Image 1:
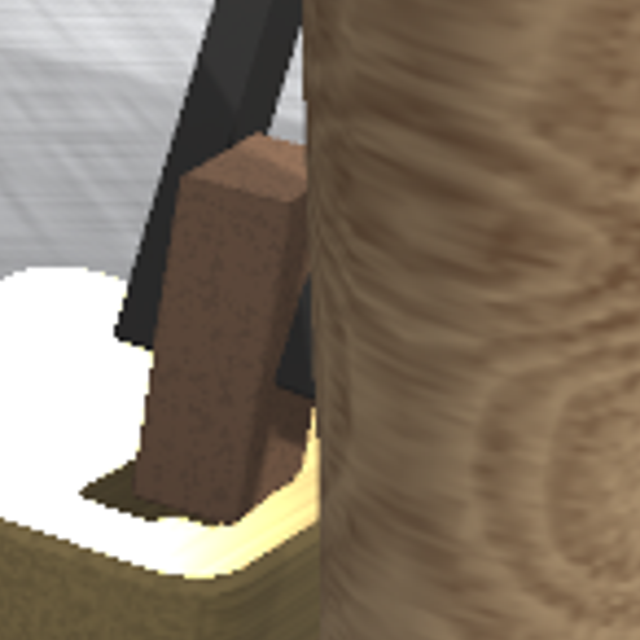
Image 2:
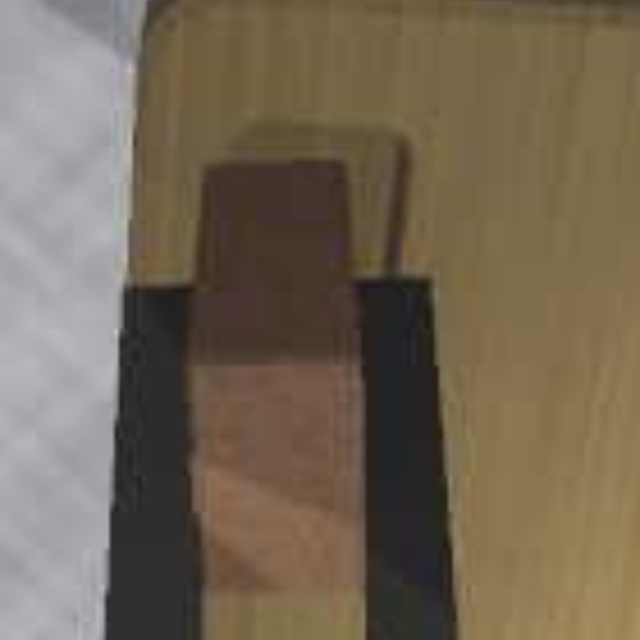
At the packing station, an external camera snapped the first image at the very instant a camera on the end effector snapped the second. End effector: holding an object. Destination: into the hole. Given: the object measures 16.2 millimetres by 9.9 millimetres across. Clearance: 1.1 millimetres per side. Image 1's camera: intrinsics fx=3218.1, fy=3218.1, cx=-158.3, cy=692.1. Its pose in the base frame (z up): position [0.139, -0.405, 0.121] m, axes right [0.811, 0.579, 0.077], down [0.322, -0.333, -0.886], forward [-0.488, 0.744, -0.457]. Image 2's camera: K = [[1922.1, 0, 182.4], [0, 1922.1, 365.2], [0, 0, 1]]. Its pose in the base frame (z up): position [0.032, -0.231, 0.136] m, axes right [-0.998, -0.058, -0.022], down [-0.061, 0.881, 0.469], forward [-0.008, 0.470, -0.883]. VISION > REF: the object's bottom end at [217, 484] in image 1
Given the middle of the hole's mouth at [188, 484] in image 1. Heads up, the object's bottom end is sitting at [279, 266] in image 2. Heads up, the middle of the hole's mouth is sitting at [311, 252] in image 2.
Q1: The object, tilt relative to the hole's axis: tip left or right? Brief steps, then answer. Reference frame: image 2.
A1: Tip at [279, 266]
20 mm back along its center line: [277, 407]
If it were straight, that would be at [286, 404]
The difference has a component of 8.8 px left
At about 16.34 px/mm, that's 8.8 / 16.34 = 0.5 mm
Its tail end leans asin(0.5 / 20) = 1° that way, so its tip points right
So: right
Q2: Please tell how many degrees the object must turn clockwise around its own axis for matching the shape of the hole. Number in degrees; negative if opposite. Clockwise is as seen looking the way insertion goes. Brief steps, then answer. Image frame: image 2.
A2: Across its tip, its midline runs from [215, 268] to [343, 264]
Matched to the hole, that would run from [215, 261] to [343, 270]
So it's rolled about 7° counterclockwise
So: 7
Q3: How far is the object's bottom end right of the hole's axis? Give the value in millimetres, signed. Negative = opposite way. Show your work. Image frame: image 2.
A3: Tip at [279, 266], hole at [311, 252]
Gap along the axis ≈ 0.3 mm
Pushed straight in, it lands at [279, 264]
Its miss has a component of 32.7 px left
Scale that way ≈ 14.22 px/mm
Offset = 32.7 / 14.22 = 2.3 mm
So: -2.3
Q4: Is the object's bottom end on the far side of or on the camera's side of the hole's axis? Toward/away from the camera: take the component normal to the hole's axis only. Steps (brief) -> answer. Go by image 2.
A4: Image 2: tip at [279, 266], hole at [311, 252]
Image 1: tip at [217, 484], hole at [188, 484]
Let g be the gap along the axis, d the offset away from image 2's camera, and s the offset to the right in image 2
s ≈ -2.3 mm
In image 2 it looks 0.8 mm out along the axis: 0.42 g + 0.91 d + 0.02 s = 0.8
In image 1 it looks 0.3 mm out along the axis: 0.92 g + 0.37 d + 0.12 s = 0.3
Solving: g = 0.3 mm, d = 0.8 mm
So: far side
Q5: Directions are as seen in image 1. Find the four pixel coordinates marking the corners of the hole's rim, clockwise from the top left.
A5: [72, 494], [181, 434], [301, 474], [196, 536]
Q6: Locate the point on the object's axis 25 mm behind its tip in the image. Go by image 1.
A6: [265, 208]
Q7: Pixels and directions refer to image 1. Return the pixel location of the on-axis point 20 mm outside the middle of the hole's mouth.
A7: [219, 264]
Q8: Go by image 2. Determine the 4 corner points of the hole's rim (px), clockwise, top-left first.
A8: [233, 123], [412, 134], [383, 373], [215, 362]
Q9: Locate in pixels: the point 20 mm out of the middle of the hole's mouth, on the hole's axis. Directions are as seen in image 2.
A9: [323, 388]
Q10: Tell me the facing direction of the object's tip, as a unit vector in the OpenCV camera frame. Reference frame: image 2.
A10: [0.05, -0.48, 0.88]
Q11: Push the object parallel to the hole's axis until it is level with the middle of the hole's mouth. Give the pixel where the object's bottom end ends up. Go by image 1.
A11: [216, 487]
